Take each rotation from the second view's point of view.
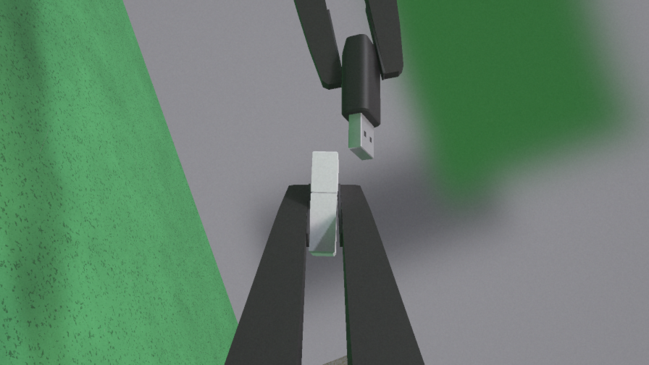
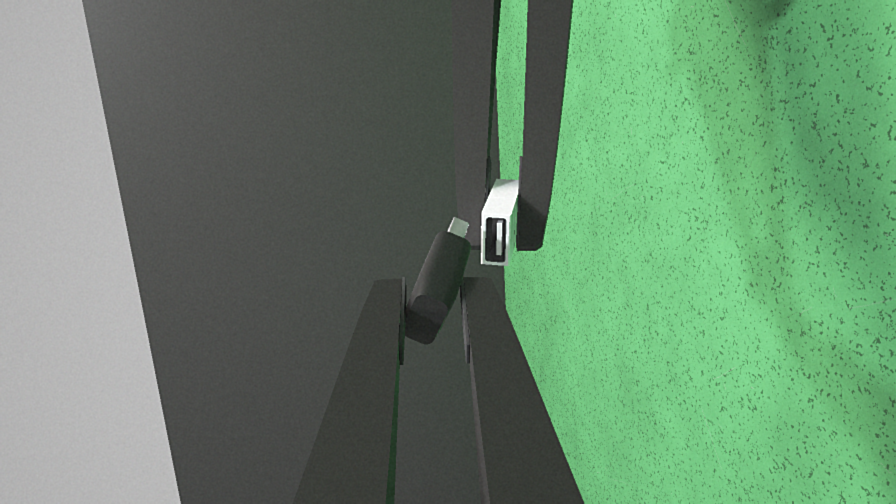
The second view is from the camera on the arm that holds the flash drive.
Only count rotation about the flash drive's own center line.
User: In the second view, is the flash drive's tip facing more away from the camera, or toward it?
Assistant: Away

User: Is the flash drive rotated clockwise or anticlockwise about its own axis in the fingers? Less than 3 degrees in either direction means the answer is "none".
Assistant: Clockwise
